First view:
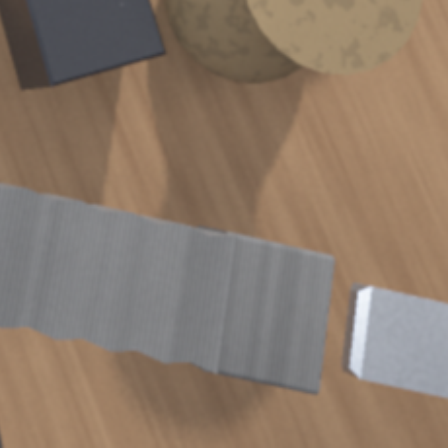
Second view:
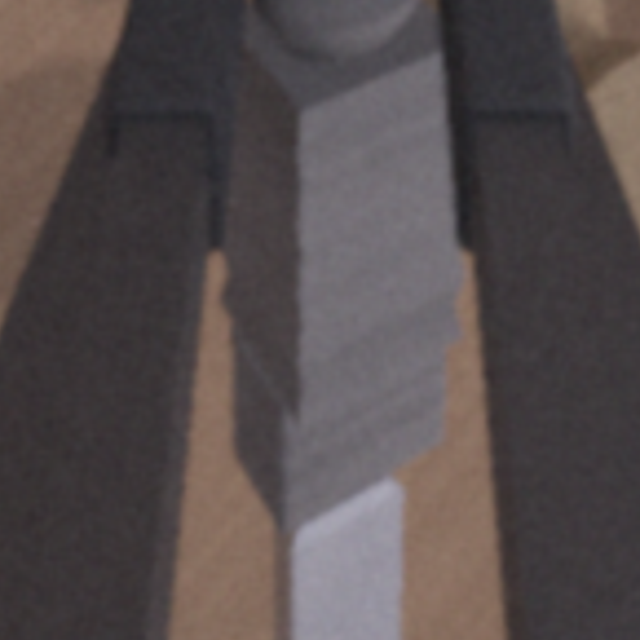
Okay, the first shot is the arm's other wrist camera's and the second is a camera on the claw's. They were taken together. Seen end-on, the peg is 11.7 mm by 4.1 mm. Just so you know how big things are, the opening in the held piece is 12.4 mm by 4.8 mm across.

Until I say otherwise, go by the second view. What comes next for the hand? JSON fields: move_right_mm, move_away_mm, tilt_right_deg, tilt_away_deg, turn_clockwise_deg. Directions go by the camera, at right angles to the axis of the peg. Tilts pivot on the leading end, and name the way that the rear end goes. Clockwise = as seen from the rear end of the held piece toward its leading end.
{"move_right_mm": 0.0, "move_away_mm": 0.0, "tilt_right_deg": 0, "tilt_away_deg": 0, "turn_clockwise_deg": 1}
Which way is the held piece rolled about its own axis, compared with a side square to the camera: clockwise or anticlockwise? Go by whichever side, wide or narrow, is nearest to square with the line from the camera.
Anticlockwise
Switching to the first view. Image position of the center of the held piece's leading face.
(308, 318)
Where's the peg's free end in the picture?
(350, 327)
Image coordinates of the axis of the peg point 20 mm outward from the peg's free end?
(210, 296)
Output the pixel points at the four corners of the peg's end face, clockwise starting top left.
(350, 289), (358, 292), (349, 367), (341, 363)
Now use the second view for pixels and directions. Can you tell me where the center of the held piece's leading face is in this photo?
(338, 446)
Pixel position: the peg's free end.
(338, 494)
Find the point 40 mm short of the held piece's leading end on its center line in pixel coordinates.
(341, 89)
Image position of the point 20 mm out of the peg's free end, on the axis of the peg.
(339, 328)
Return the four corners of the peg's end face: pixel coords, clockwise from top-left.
(287, 511), (376, 460), (388, 478), (298, 529)
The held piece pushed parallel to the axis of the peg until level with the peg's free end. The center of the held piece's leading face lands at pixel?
(338, 494)
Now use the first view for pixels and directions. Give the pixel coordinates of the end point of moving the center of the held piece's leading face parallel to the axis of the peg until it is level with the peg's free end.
(350, 327)
